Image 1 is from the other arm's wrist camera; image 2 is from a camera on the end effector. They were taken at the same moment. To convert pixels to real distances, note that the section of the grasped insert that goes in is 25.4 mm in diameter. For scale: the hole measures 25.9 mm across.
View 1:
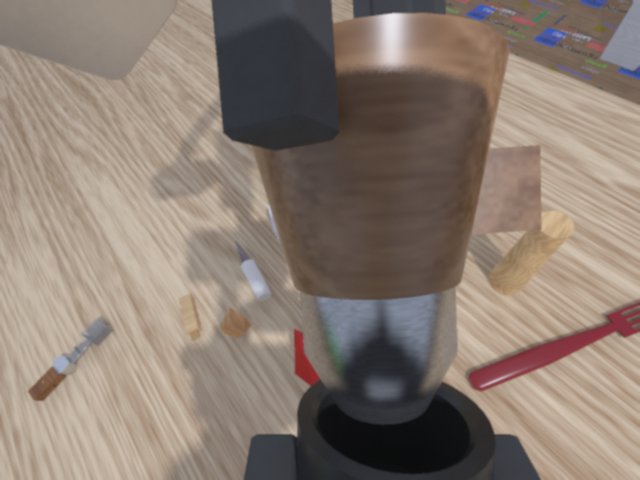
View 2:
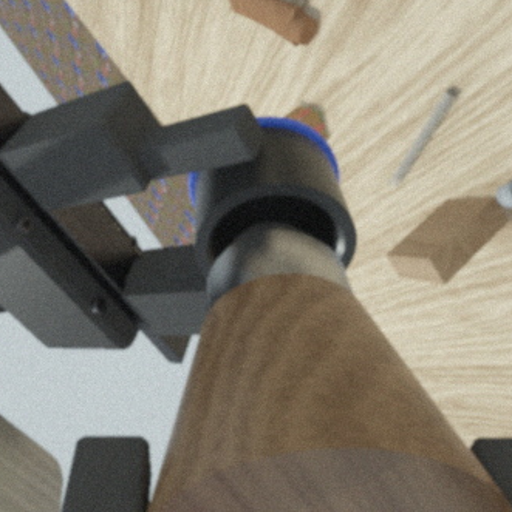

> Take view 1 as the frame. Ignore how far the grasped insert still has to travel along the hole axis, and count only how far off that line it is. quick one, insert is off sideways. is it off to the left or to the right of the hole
to the left

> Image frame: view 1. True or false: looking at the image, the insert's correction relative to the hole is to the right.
True

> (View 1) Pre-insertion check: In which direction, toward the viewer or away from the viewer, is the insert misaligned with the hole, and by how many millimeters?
Toward the viewer, 1 mm

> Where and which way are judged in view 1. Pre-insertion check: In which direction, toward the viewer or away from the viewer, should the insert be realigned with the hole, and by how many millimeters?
Away from the viewer, 1 mm

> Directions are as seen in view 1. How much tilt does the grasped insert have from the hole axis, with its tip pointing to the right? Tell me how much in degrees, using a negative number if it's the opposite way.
4.2

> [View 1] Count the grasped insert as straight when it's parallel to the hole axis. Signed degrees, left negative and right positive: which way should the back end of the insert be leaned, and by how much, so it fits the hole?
+4.2°

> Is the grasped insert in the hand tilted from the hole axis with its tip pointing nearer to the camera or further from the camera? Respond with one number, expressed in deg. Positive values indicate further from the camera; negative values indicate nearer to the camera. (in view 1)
-0.8

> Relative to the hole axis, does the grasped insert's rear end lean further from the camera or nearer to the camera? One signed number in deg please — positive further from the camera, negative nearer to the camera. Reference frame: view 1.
0.8
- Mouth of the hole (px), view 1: (390, 411)
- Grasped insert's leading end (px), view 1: (380, 395)
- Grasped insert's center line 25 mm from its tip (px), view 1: (372, 252)
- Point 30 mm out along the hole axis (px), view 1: (394, 242)
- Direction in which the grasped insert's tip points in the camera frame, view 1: [0.07, 0.99, 0.08]
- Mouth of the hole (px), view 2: (275, 248)
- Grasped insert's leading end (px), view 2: (270, 255)
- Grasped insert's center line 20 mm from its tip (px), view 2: (284, 335)
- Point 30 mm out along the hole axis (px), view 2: (299, 383)
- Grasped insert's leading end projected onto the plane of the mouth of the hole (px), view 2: (268, 243)
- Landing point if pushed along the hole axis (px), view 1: (380, 413)

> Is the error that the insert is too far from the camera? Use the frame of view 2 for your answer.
No
